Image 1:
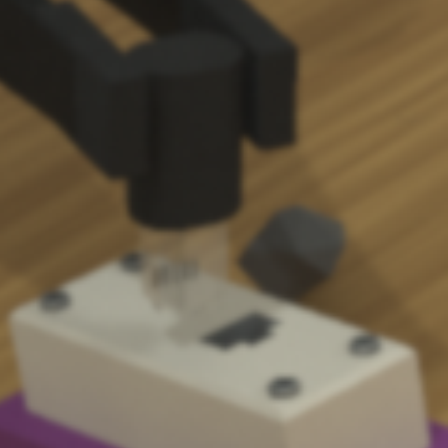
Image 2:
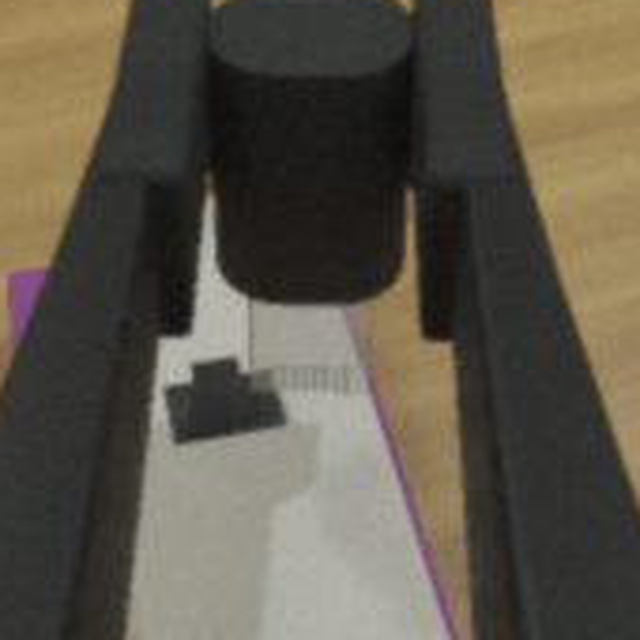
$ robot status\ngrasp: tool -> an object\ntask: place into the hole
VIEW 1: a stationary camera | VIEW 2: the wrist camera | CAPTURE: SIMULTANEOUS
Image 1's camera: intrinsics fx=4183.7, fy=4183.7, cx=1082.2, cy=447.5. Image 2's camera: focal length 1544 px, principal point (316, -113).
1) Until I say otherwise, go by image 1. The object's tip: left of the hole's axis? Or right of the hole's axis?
Left
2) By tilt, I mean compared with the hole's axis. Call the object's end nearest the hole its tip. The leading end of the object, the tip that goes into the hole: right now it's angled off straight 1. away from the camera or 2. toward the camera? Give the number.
1
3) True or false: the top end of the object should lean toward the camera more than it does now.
False
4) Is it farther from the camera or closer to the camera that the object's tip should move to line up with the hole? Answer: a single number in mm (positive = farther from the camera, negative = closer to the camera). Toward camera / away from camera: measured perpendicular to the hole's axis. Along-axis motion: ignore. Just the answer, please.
2.3
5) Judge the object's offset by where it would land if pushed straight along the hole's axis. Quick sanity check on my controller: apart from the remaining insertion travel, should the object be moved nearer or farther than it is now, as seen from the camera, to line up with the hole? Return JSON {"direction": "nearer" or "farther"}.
{"direction": "farther"}
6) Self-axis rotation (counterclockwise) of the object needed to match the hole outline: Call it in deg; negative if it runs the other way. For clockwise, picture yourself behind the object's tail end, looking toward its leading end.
16
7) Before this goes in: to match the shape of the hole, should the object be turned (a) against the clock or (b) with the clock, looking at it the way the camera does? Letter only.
a
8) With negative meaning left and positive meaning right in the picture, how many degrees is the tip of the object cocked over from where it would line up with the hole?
-9°
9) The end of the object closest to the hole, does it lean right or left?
It leans left.
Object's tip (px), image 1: (184, 295)
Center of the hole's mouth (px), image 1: (240, 331)
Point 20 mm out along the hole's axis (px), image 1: (220, 217)
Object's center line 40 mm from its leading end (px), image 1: (184, 65)
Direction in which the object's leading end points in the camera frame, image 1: [-0.11, 0.85, 0.51]
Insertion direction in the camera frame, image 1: [0.06, 0.88, 0.48]
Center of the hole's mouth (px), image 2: (224, 406)
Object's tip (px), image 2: (309, 367)
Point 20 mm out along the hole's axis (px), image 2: (240, 288)
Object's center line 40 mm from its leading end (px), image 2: (310, 47)
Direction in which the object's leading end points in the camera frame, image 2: [0.00, 0.85, 0.53]
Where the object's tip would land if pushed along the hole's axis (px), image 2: (300, 416)
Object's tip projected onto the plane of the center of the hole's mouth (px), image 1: (193, 345)
